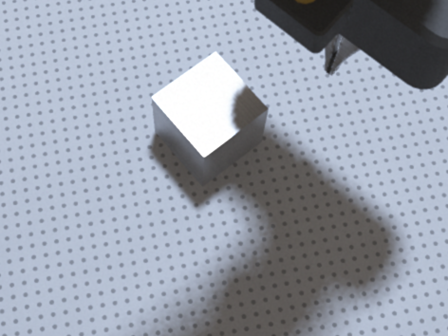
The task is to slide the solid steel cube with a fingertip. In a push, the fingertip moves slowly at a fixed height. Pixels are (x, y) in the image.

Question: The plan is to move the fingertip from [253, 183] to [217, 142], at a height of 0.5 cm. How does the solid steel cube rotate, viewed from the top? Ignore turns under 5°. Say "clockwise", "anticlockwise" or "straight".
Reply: straight
